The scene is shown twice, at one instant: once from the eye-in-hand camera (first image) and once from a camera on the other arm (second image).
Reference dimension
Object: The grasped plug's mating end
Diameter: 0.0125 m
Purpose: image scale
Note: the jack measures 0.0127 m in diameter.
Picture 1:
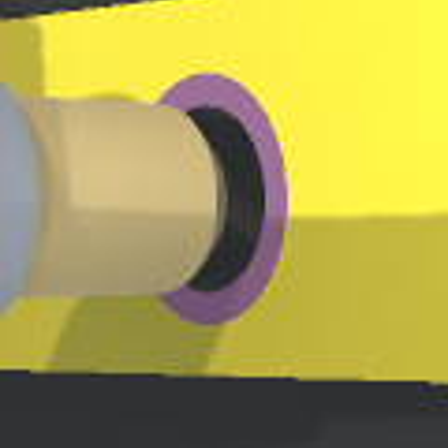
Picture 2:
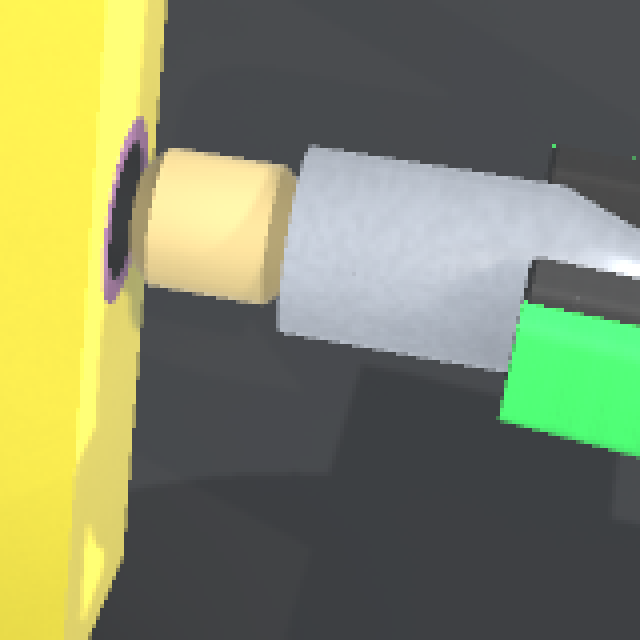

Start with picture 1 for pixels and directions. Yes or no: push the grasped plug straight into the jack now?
Yes. It's lined up and straight, so slide it straight in.
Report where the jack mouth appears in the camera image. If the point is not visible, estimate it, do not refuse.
[206, 199]
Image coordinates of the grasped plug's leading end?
[185, 198]
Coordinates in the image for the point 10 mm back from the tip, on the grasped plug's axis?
[28, 197]
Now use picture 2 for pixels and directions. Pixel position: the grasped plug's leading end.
[140, 212]
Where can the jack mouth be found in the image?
[125, 210]
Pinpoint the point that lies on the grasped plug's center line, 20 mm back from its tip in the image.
[365, 250]
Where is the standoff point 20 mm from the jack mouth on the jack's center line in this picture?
[348, 248]
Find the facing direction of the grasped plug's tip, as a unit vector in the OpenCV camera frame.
[-0.95, -0.15, 0.28]
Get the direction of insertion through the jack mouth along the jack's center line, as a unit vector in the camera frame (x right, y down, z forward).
[-0.95, -0.15, 0.28]
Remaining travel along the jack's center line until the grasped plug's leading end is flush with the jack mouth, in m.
0.0014 m
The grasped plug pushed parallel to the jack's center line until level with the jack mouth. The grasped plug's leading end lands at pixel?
[125, 210]
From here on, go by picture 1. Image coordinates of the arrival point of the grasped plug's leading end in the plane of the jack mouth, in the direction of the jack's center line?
[206, 199]
